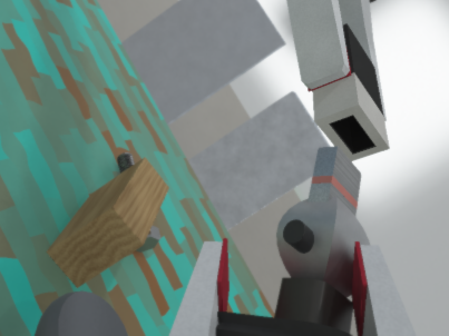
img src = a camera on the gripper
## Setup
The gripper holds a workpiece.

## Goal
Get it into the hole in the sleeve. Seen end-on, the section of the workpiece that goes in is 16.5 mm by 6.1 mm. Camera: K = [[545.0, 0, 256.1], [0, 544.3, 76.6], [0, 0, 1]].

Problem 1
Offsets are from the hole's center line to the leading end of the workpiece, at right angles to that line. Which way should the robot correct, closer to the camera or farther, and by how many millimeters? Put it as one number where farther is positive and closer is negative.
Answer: +22 mm
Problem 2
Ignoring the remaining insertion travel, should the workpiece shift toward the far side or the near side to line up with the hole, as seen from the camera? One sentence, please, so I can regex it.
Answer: It should shift toward the far side.
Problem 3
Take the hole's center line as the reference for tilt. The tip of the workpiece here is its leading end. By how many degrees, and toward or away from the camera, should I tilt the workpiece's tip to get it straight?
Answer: 9 degrees, away from the camera.
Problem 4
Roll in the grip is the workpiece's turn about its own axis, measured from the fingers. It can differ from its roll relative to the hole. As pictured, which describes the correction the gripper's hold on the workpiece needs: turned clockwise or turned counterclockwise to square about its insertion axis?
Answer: It needs to be turned clockwise.
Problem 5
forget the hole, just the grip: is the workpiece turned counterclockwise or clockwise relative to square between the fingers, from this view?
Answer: counterclockwise
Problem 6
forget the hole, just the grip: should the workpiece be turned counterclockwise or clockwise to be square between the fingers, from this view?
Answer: clockwise
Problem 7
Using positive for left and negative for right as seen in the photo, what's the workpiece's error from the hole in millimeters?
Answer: +5 mm
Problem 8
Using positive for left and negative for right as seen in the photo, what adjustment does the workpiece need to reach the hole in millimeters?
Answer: -5 mm
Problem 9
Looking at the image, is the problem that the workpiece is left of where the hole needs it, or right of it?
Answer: It's left of it.
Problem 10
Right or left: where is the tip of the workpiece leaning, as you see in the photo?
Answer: right
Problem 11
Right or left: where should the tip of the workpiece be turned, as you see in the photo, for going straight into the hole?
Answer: left
